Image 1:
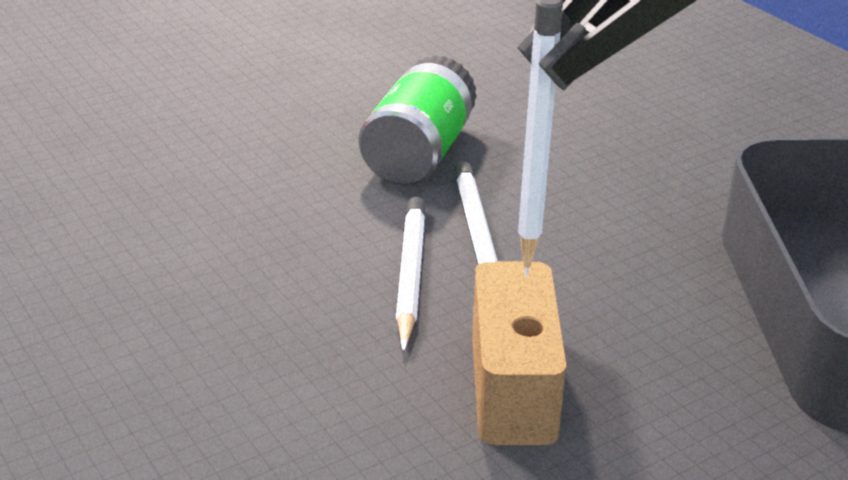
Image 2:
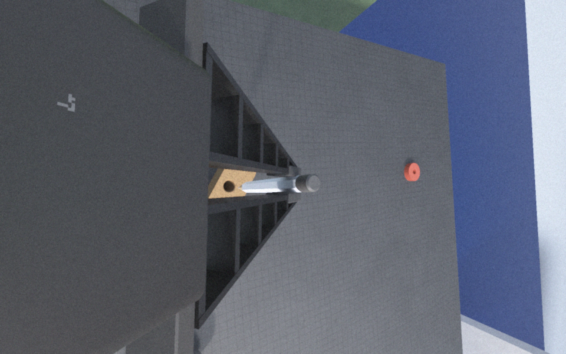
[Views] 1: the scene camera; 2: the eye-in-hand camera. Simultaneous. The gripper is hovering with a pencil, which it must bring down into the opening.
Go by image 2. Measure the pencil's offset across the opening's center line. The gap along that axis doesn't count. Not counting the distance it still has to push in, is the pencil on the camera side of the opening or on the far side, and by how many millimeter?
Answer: On the far side, 2.4 mm.
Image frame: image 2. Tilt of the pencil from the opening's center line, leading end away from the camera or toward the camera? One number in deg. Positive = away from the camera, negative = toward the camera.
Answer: -1
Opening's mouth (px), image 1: (528, 326)
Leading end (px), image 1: (526, 276)
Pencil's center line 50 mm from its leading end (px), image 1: (534, 175)
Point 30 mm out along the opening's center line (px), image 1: (533, 268)
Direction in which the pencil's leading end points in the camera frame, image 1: [-0.02, 0.80, 0.59]
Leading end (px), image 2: (238, 187)
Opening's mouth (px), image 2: (229, 186)
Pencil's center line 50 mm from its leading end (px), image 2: (258, 186)
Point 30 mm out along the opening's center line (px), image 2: (237, 186)
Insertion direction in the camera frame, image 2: [-0.47, 0.02, 0.88]
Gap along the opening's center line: 26.1 mm
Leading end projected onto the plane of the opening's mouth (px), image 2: (231, 187)
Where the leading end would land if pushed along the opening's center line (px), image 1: (522, 326)
